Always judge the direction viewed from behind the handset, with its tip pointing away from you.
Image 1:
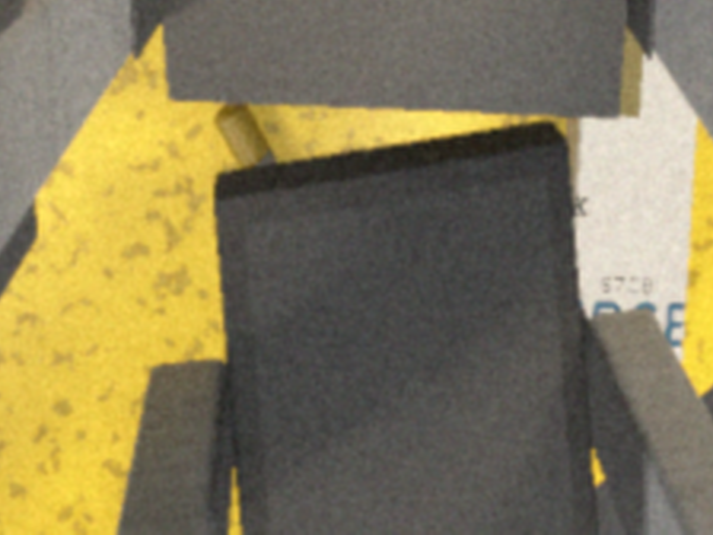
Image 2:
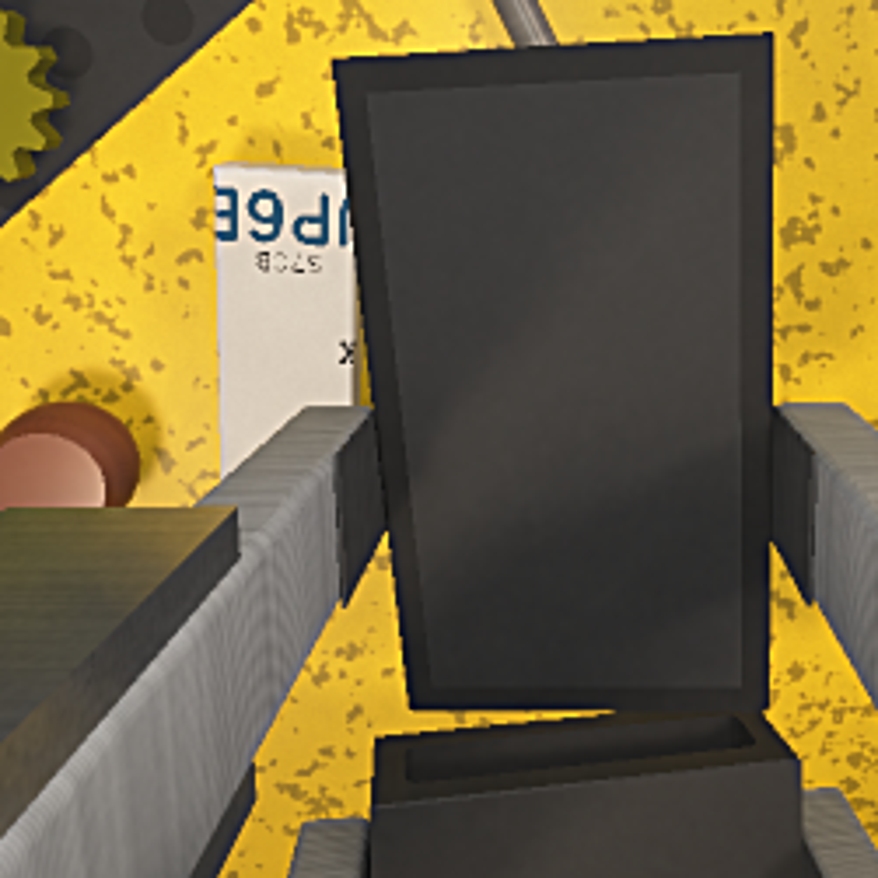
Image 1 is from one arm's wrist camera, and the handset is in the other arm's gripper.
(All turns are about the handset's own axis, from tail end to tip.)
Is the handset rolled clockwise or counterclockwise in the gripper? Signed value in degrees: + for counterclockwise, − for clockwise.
-3.2
